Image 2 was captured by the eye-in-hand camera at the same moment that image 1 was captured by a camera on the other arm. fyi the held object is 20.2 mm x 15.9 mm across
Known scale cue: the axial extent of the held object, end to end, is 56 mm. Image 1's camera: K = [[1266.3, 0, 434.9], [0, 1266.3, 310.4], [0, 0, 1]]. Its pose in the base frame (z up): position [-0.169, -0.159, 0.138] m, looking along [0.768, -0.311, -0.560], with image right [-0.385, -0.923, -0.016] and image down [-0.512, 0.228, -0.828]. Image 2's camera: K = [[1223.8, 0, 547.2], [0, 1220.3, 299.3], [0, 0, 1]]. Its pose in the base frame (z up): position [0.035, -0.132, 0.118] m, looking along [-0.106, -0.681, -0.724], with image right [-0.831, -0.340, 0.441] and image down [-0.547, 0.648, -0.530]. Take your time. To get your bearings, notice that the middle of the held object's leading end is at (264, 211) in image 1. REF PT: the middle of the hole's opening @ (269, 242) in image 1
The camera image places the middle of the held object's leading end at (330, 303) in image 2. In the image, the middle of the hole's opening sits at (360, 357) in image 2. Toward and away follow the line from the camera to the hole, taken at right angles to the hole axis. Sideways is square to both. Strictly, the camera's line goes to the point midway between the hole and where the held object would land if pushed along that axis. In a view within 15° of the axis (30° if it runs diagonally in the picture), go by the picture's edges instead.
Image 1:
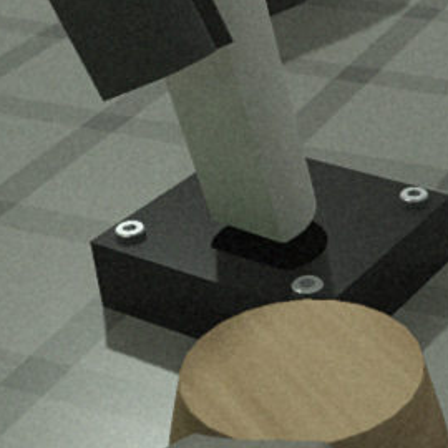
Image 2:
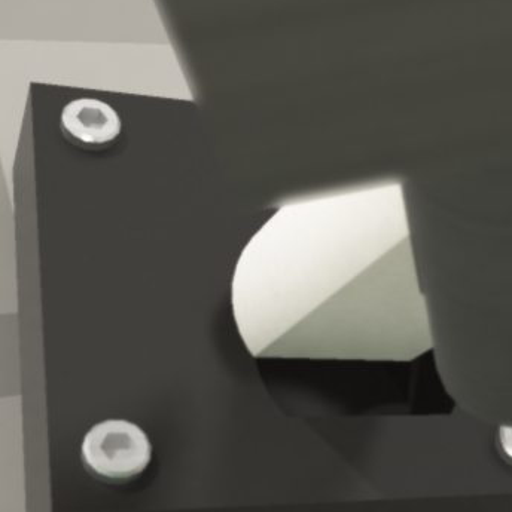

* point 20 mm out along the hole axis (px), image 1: (259, 147)
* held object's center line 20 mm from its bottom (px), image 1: (240, 131)
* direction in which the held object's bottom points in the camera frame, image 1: [0.11, 0.66, 0.74]
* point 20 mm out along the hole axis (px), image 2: (432, 249)
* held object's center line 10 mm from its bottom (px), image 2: (370, 273)
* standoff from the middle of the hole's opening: 4 mm
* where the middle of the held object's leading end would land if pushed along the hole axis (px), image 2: (319, 322)
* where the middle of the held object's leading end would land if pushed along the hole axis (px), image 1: (265, 228)
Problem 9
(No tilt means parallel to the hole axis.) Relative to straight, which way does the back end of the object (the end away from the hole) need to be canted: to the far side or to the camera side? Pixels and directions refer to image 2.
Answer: Far side
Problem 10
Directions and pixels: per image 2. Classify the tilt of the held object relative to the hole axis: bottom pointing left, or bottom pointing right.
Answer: left
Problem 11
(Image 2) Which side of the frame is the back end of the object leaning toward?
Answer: Right
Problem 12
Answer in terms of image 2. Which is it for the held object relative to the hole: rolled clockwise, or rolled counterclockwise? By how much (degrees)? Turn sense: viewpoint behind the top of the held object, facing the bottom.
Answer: 0°
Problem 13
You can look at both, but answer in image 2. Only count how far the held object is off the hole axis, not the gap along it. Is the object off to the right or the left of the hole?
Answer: It's off to the left.
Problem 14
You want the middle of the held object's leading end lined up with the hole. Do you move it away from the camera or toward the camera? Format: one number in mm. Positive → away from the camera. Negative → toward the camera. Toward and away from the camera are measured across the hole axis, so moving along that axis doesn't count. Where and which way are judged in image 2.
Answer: -1
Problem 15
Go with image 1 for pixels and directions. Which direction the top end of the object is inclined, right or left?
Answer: It is inclined to the left.
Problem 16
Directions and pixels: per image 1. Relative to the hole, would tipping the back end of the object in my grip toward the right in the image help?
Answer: Yes
